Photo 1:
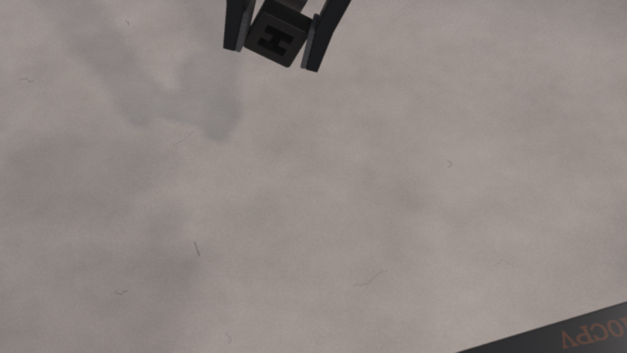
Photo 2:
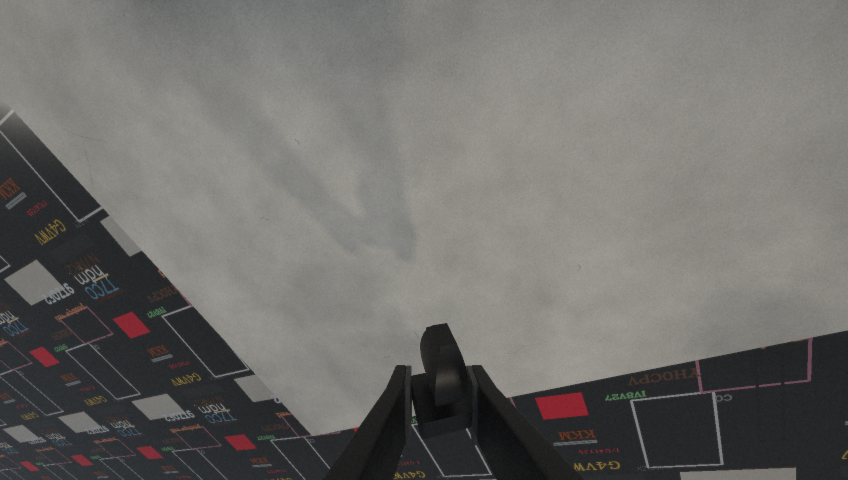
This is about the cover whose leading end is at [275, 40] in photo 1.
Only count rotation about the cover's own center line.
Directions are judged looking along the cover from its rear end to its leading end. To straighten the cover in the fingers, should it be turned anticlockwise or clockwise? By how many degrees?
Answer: clockwise, 13.8°
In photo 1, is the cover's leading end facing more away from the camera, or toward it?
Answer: toward
